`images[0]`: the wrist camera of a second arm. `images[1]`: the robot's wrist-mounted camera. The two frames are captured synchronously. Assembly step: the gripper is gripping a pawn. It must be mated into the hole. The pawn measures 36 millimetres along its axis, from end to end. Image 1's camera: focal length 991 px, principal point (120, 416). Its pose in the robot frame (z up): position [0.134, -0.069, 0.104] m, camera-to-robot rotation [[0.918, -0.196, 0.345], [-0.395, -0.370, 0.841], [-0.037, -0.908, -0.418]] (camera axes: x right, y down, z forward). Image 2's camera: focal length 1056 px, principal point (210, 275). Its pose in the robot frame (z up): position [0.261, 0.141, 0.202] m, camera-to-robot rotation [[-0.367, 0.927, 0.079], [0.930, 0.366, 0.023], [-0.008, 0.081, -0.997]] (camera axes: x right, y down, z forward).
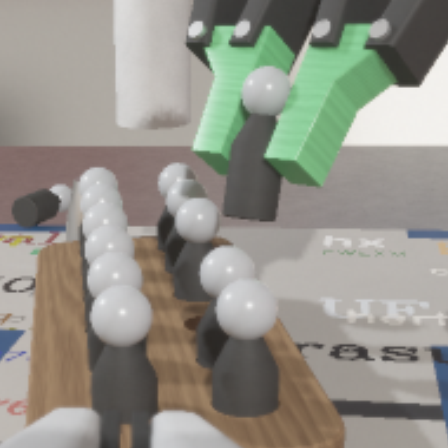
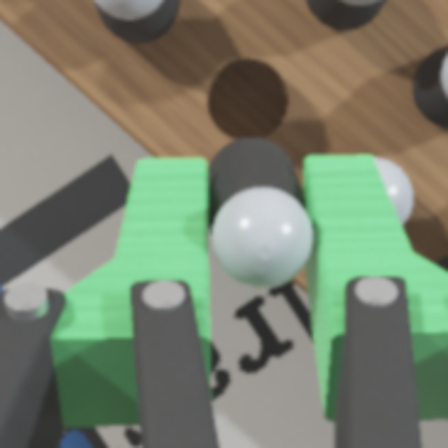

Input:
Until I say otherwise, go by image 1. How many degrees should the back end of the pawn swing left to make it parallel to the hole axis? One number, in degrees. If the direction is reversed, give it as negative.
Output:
8

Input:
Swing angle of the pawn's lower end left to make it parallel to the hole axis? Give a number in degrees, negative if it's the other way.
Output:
-8

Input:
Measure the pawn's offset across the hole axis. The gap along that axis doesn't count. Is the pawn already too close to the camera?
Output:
No

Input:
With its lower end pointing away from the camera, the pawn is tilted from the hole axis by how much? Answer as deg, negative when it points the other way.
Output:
-11

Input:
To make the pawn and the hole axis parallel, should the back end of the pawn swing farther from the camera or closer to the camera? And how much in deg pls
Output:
11° closer

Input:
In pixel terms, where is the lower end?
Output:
(248, 218)

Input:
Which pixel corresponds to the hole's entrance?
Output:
(211, 323)

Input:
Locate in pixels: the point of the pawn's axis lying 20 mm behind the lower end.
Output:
(260, 136)

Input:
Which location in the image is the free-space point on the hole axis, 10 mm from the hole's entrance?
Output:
(211, 285)

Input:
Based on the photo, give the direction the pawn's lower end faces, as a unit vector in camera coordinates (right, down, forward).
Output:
[-0.11, 0.96, 0.25]

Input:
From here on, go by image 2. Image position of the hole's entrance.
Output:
(247, 100)

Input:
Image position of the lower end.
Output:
(250, 181)

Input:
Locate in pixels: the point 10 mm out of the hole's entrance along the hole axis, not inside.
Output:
(249, 94)

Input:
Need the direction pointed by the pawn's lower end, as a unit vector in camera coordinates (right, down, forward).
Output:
[-0.01, -0.31, 0.95]

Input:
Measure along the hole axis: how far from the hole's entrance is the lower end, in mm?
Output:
24.0 mm

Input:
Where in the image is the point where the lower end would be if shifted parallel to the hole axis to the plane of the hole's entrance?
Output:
(246, 182)

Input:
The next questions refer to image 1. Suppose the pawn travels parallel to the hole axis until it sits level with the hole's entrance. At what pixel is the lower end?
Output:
(246, 310)

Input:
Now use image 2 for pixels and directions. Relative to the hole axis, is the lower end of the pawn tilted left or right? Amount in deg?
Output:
1° left
